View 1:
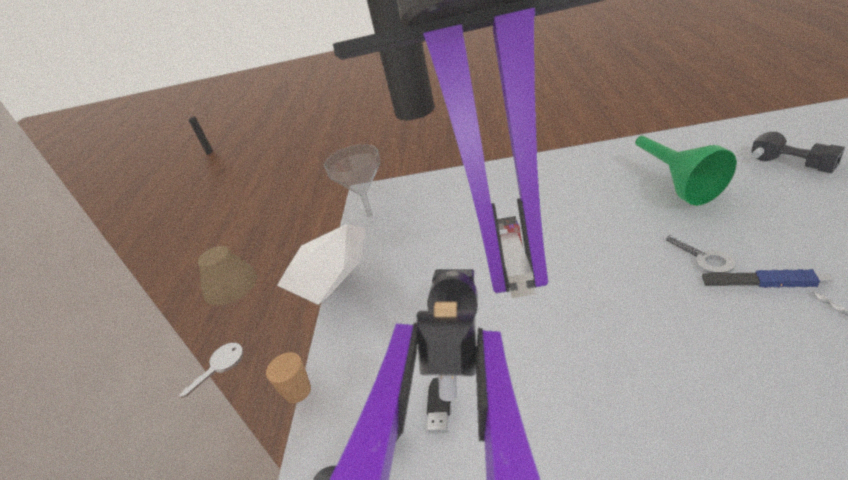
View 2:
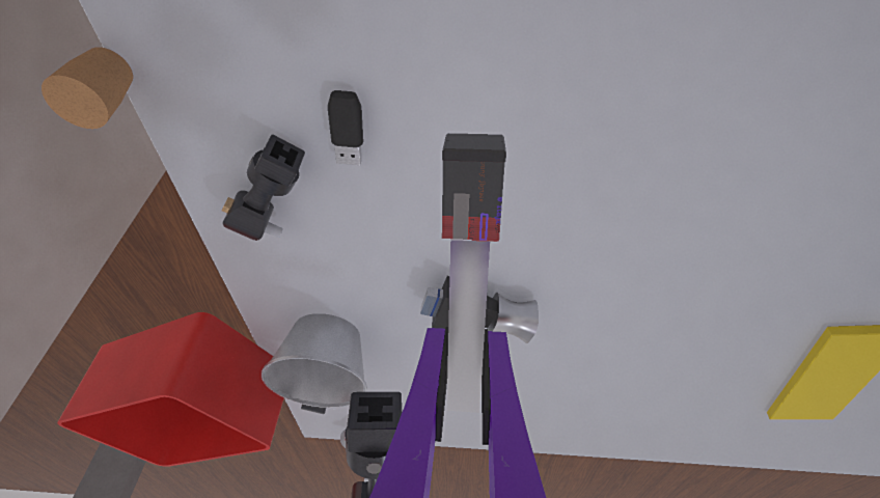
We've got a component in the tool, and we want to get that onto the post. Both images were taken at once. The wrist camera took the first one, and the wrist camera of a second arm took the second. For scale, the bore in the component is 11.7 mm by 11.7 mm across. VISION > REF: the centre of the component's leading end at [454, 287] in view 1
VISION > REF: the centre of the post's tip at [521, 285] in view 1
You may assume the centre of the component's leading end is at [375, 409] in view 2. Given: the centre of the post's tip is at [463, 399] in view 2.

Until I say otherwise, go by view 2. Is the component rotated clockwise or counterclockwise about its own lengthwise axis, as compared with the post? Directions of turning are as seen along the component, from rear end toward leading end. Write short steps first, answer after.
Across its leading end, its midline runs from [348, 409] to [401, 408]
Matched to the post, that would run from [349, 406] to [401, 411]
So it's rolled about 8° clockwise
=> clockwise

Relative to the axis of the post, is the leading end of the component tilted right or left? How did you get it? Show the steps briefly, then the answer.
Leading end at [375, 409]
30 mm back along its center line: [375, 472]
If it were straight, that would be at [379, 470]
The difference has a component of 3.4 px left
At about 2.75 px/mm, that's 3.4 / 2.75 = 1.2 mm
Its rear end leans asin(1.2 / 30) = 2° that way, so its leading end points right
=> right

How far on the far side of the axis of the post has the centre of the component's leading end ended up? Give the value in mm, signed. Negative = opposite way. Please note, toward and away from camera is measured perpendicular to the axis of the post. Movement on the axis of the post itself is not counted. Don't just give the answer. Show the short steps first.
View 2: leading end at [375, 409], post at [463, 399]
View 1: leading end at [454, 287], post at [521, 285]
Let g be the gap along the axis, d the offset away from view 2's camera, and s the offset to the right in view 2
s ≈ -29.9 mm
In view 2 it looks 4.8 mm out along the axis: 0.72 g - 0.69 d - 0.08 s = 4.8
In view 1 it looks -7.2 mm out along the axis: 0.4 g + 0.89 d + 0.23 s = -7.2
Solving: g = 2.1 mm, d = -1.3 mm
=> -1.3

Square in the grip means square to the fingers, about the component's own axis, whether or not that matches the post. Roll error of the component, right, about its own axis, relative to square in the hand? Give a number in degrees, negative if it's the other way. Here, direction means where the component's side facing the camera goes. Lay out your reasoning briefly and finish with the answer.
Across its leading end, its midline runs from [348, 409] to [401, 408]
Square in the fingers, that would run from [348, 411] to [401, 407]
So it's rolled about 5° left
=> -5

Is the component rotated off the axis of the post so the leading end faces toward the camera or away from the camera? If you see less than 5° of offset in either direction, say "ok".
ok

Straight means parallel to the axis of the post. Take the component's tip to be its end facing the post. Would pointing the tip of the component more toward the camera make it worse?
No

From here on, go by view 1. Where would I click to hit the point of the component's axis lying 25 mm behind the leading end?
[451, 310]

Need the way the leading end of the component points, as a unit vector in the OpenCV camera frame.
[0.12, -0.26, 0.96]

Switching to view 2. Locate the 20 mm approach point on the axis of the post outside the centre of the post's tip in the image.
[461, 441]

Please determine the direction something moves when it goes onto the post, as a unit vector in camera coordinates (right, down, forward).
[0.01, -0.89, -0.46]

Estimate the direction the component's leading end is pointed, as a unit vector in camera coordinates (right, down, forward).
[0.05, -0.90, -0.43]

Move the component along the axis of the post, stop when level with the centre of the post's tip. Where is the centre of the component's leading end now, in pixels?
[375, 404]

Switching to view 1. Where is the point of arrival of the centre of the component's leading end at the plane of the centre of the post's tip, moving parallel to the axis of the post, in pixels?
[454, 285]

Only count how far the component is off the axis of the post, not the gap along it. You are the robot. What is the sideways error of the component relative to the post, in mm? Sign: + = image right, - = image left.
-29.7 mm
